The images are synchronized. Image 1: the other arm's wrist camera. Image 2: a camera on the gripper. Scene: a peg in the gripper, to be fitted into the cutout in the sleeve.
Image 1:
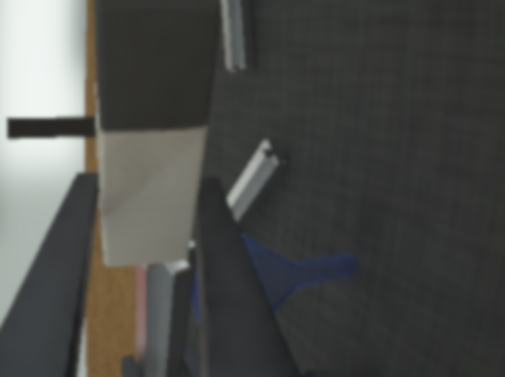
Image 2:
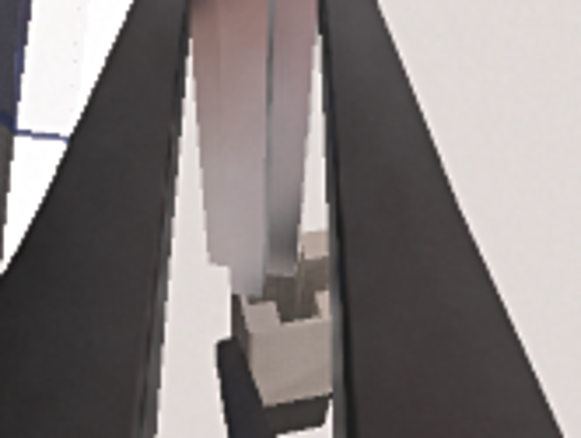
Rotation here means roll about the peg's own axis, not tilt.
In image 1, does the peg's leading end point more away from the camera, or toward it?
Toward
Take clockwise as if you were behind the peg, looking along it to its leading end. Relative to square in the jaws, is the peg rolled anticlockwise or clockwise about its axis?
Clockwise
